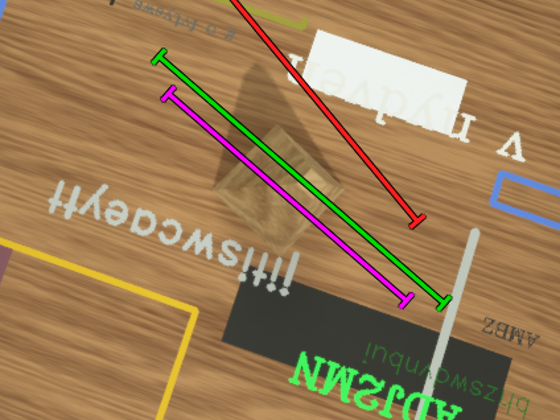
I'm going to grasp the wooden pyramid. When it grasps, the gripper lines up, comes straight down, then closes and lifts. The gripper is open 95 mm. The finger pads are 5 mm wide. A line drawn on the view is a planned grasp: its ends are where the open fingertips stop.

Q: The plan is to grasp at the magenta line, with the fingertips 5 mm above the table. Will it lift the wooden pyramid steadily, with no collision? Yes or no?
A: Yes
